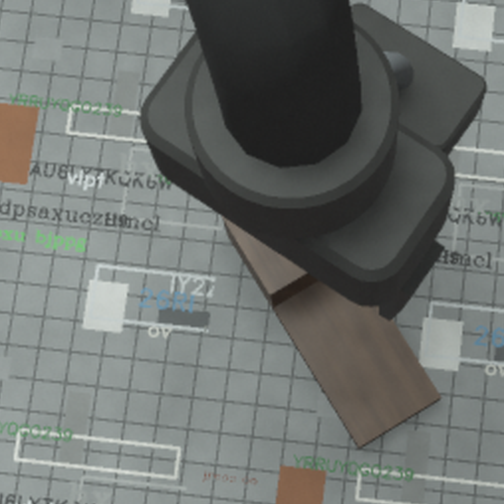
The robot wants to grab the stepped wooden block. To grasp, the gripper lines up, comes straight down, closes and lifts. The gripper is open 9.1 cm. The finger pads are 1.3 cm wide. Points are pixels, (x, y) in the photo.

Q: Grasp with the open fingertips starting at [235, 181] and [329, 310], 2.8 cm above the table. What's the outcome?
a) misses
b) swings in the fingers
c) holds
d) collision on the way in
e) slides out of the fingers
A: c
